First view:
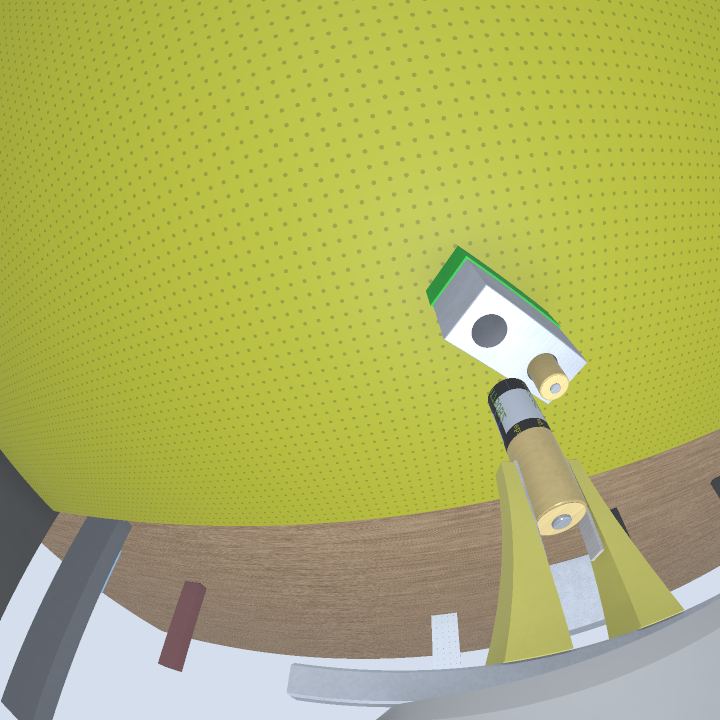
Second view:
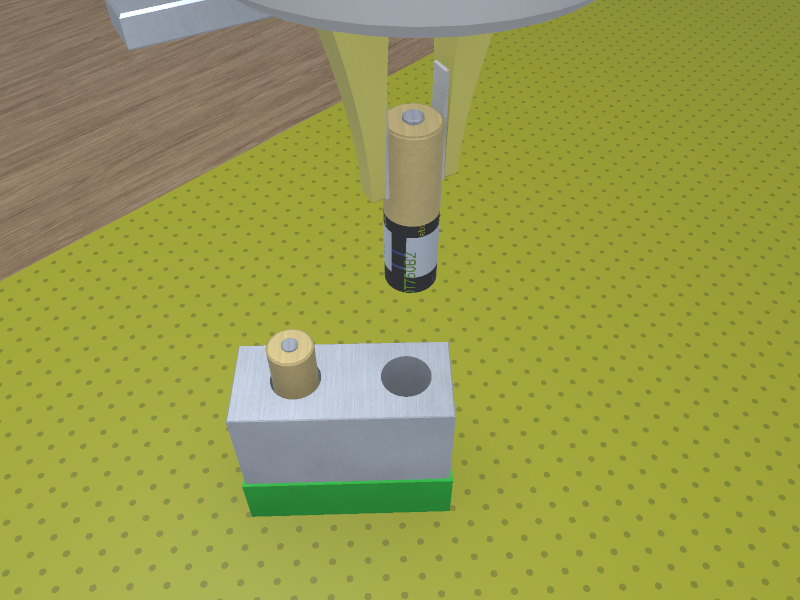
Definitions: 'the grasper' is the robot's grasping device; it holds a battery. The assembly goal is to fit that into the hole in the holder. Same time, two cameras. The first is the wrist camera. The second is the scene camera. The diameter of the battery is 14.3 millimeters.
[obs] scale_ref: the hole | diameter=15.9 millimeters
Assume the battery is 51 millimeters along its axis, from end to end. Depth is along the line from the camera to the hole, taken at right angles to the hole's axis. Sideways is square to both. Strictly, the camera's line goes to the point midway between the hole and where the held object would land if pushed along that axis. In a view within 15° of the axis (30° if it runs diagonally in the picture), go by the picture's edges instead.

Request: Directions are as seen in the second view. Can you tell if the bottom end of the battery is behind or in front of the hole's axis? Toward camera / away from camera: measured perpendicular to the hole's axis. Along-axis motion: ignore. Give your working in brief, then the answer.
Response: The second view: tip at (410, 275), hole at (406, 375)
The first view: tip at (507, 395), hole at (489, 331)
Let g be the gap along the axis, d the offset away from the second view's camera, and s the offset to the right in the second view
s ≈ 0.9 mm
In the second view it looks 27.7 mm out along the axis: 0.6 g + 0.8 d = 27.7
In the first view it looks -4.4 mm across the axis (right is positive): -0.93 d - 0.38 s = -4.4
Solving: g = 40.3 mm, d = 4.4 mm
=> Behind
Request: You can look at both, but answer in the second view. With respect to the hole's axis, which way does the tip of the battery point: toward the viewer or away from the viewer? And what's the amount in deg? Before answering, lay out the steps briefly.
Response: If it were straight, the battery would be seen about 45° from end-on
It's seen about 44° from end-on
Its tail end leans 45 - 44 = 1° toward the viewer, so its tip points away from the viewer
=> 1 degree away
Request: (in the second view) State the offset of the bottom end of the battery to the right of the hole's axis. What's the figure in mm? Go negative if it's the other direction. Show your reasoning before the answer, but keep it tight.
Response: Tip at (410, 275), hole at (406, 375)
Gap along the axis ≈ 40.1 mm
Pushed straight in, it lands at (409, 364)
Its miss has a component of 2.9 px to the right
Scale that way ≈ 3.17 px/mm
Offset = 2.9 / 3.17 = 0.9 mm
=> 0.9
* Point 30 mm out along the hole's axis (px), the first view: (510, 370)
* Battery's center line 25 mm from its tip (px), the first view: (531, 447)
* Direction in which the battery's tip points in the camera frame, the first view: [0.05, -0.51, 0.86]
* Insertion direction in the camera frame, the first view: [0.06, -0.52, 0.85]
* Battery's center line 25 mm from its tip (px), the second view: (411, 205)
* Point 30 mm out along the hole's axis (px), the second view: (406, 311)
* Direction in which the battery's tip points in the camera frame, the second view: [-0.01, 0.67, 0.74]
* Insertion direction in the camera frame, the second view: [-0.01, 0.69, 0.73]
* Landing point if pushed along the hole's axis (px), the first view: (481, 337)
